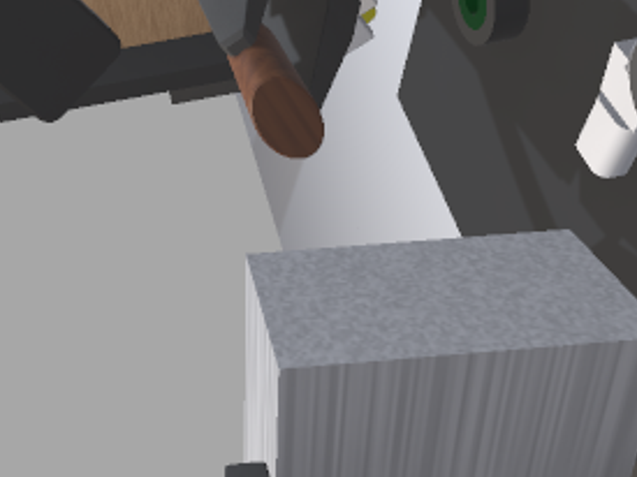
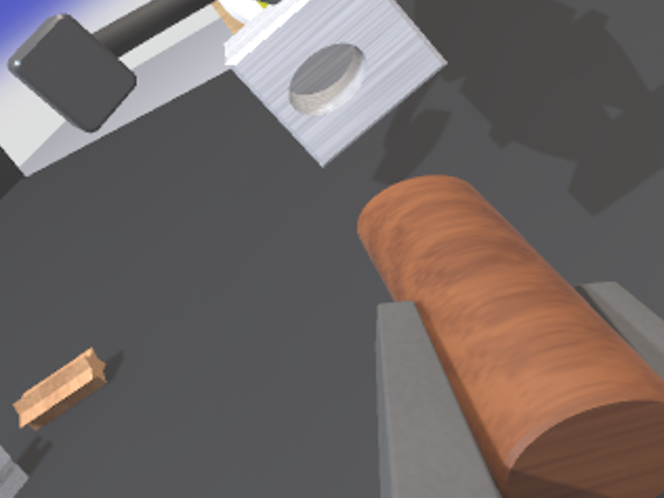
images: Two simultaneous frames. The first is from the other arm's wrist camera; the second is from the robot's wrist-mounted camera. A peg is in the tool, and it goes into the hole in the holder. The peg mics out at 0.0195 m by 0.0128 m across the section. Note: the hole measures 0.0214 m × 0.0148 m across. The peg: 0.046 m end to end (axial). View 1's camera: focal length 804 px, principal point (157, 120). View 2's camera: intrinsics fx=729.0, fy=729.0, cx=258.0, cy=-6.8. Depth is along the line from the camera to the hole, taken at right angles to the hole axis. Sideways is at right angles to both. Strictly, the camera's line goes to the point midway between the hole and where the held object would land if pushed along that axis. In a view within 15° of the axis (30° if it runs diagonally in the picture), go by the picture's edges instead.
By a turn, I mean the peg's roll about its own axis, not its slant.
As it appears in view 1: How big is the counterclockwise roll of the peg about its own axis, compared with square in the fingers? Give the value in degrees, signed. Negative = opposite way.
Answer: -6
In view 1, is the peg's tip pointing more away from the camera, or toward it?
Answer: toward
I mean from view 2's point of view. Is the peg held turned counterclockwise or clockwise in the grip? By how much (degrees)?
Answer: counterclockwise, 6°
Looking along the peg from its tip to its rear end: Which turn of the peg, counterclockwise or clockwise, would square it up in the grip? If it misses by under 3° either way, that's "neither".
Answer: counterclockwise
